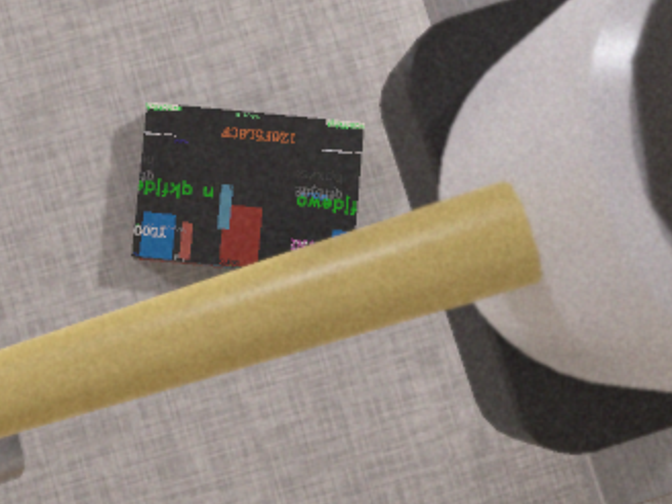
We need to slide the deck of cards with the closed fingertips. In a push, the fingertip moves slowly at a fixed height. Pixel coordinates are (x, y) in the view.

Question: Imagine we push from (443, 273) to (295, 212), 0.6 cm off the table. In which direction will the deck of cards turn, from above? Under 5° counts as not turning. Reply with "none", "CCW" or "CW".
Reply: none
